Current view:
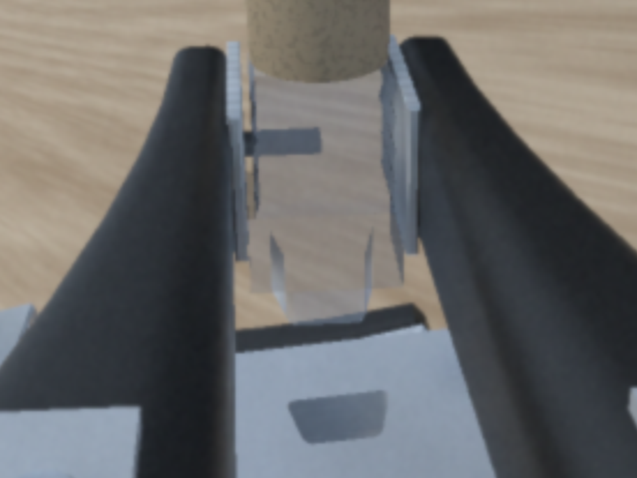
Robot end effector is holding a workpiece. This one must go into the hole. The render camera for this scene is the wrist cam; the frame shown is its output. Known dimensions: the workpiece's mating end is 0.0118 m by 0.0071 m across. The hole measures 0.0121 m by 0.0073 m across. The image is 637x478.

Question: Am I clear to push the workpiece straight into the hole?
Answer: Not yet. Tilt the workpiece's back end 5° to the left, pivoting on its tip. Move the workpiece 5.1 mm toward the viewer. Then guide it straight in.
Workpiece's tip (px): (324, 305)
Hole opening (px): (340, 417)
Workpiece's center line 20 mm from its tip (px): (320, 152)
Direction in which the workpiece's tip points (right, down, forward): [0.05, 0.93, 0.35]
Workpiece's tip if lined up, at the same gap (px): (329, 333)
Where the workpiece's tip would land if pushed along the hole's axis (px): (335, 386)
